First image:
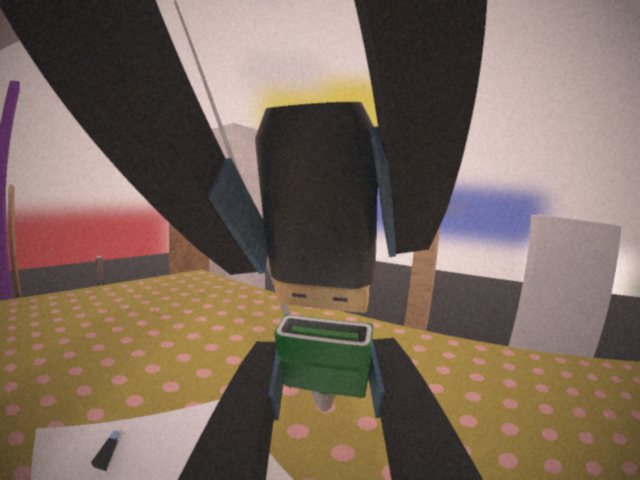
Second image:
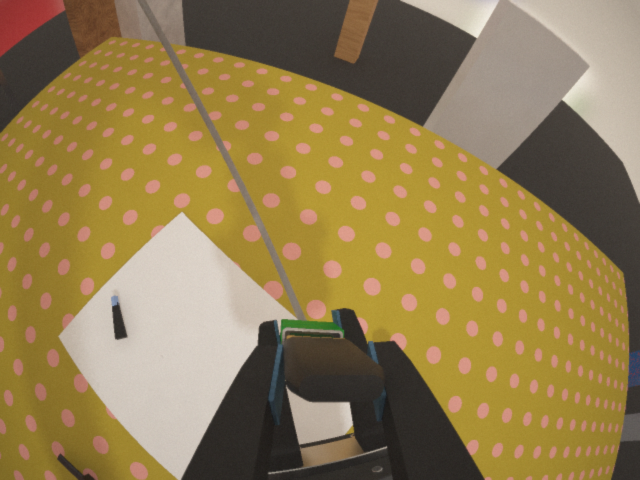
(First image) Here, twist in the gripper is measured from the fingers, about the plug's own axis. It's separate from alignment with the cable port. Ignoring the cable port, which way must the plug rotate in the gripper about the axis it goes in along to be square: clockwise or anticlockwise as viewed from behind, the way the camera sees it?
anticlockwise
